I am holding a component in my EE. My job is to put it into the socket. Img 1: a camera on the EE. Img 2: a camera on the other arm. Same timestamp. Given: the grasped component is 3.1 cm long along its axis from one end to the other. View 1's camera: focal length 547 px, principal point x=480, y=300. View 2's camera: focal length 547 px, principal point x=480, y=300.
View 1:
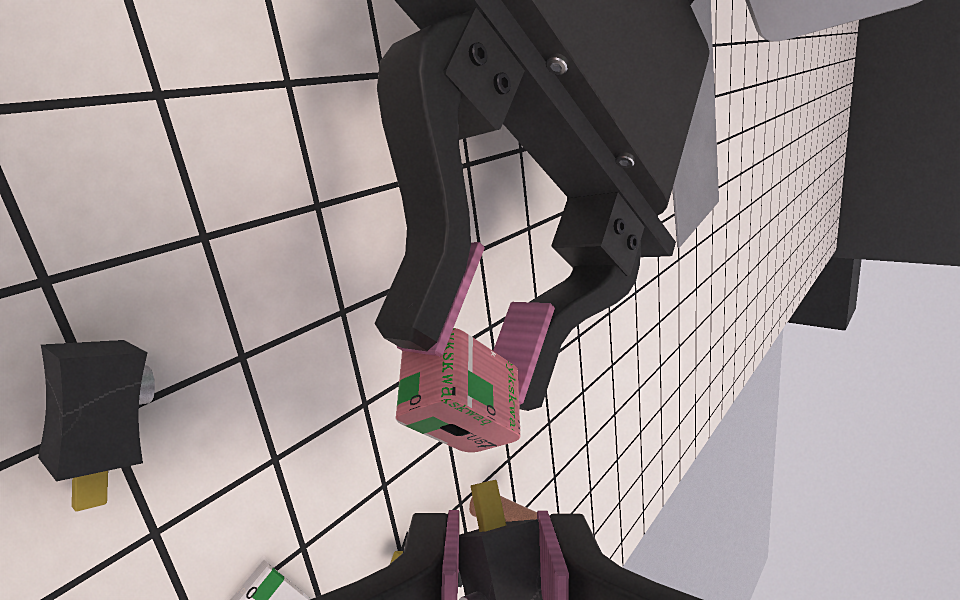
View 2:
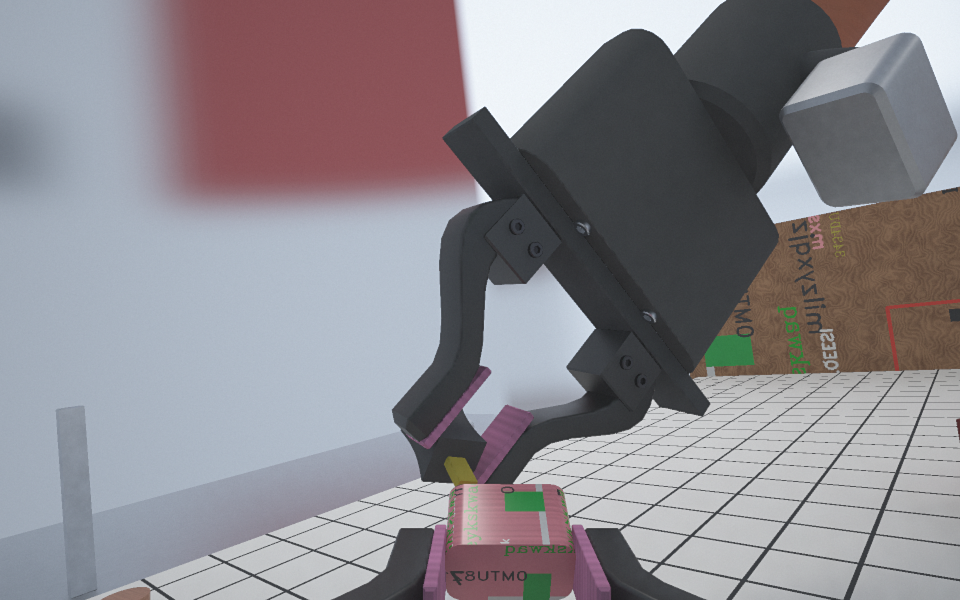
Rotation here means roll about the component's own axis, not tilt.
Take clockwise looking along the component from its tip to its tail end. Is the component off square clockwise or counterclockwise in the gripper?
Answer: Counterclockwise
